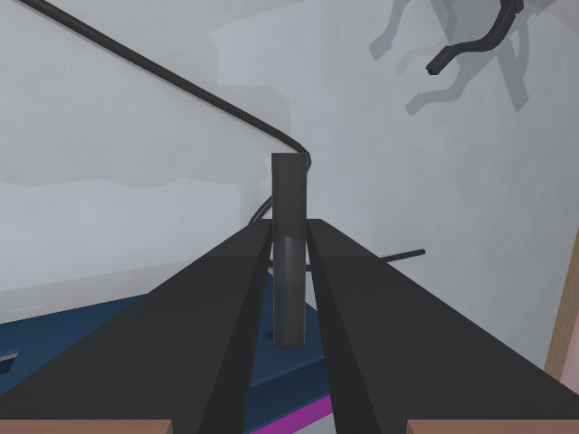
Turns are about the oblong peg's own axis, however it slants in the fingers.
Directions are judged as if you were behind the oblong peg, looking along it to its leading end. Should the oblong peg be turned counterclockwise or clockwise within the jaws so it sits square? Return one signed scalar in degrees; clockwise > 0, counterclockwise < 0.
14
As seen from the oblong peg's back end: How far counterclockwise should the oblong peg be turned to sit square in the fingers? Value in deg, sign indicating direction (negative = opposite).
-14
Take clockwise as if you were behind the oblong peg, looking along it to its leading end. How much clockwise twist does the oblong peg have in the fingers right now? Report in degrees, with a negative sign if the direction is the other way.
-14
